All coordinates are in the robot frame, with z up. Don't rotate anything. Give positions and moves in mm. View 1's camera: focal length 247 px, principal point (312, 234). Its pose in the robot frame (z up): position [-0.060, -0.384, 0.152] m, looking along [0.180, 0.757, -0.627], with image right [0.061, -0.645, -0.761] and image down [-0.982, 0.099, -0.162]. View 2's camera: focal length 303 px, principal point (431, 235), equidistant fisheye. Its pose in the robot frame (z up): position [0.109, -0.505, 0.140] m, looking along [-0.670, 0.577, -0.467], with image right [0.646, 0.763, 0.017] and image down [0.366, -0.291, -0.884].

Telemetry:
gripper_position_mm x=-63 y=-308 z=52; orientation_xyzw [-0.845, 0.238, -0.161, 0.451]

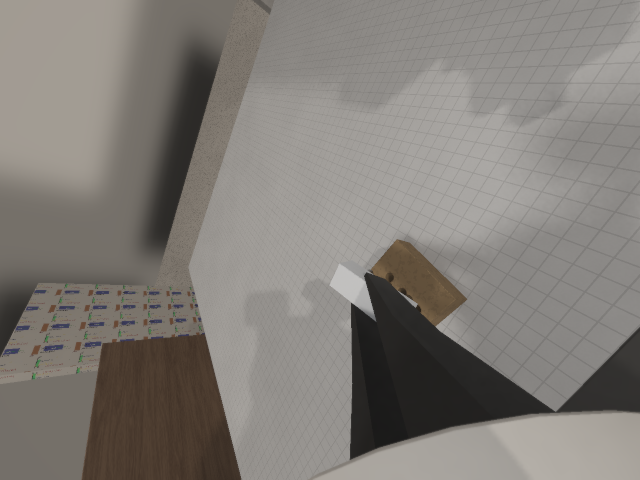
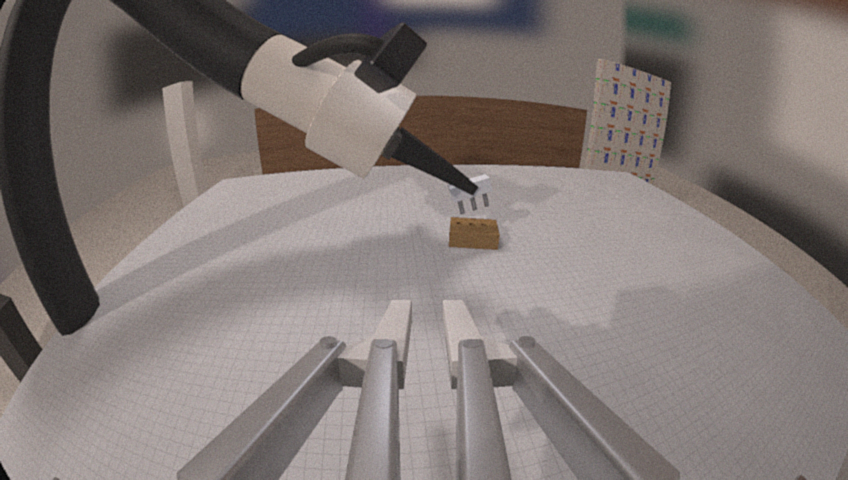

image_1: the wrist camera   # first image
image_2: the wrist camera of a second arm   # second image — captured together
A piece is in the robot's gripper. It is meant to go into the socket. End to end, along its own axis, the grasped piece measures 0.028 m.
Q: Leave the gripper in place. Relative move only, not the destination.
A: x=0 y=0 z=0
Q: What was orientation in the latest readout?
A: [-0.845, 0.238, -0.161, 0.451]
